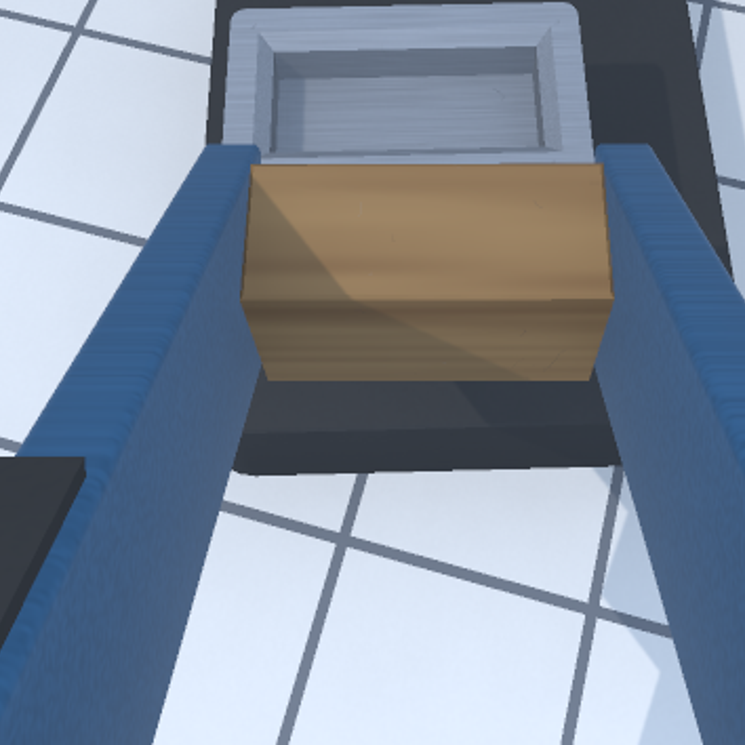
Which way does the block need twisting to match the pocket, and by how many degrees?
Counterclockwise, 1.6°

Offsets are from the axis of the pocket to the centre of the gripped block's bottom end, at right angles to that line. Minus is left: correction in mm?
-2 mm

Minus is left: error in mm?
2 mm

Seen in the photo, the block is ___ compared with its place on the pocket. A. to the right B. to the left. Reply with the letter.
A

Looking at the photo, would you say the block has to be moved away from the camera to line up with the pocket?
Yes

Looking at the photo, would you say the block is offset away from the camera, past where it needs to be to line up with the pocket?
No

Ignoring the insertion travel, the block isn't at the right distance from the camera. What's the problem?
It's too close to the camera.
